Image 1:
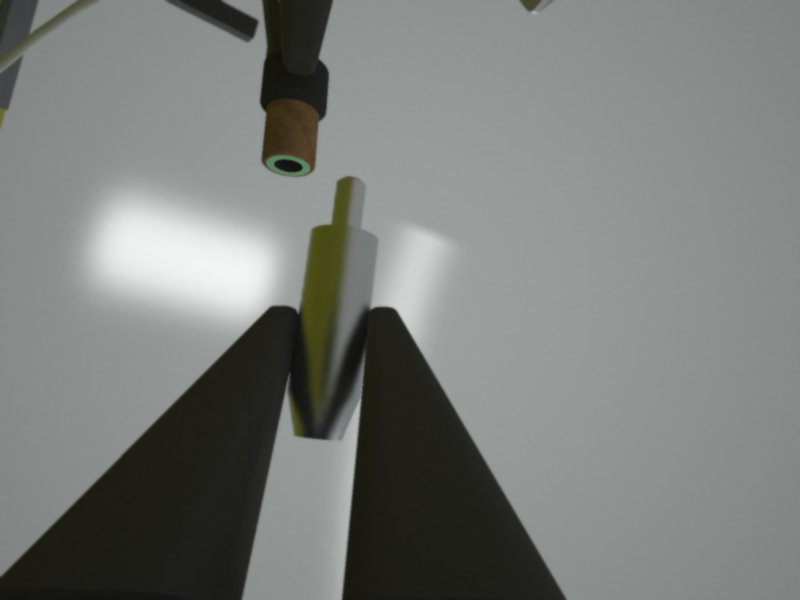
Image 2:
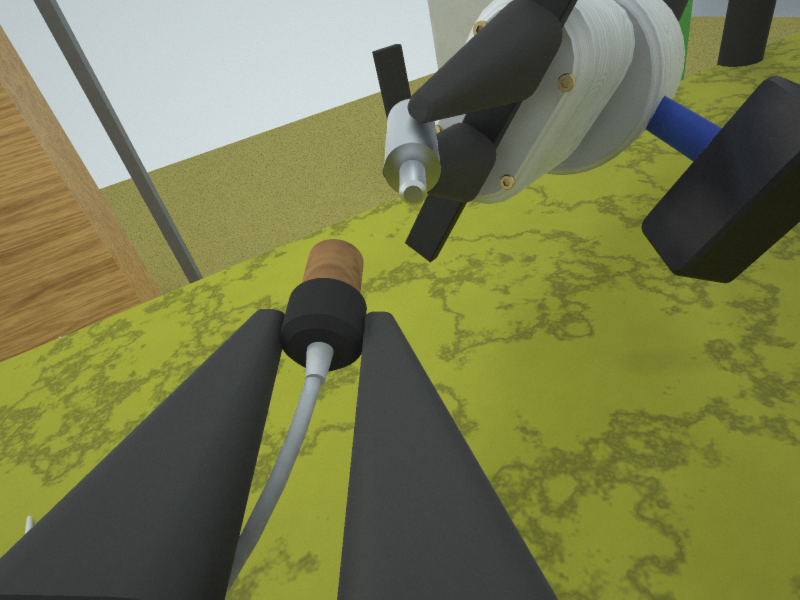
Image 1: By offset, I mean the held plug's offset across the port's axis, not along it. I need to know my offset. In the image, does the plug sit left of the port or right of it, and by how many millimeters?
Right of it, 12 mm

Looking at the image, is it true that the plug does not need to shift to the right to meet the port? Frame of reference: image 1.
Yes

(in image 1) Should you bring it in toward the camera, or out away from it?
Out away from it

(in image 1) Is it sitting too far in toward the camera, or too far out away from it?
Too far in toward the camera

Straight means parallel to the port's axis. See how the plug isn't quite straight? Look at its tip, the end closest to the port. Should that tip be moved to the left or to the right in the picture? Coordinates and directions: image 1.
Left

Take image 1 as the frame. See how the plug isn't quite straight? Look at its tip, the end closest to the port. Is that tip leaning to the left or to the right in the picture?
Right

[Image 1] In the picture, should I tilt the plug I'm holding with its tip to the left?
Yes
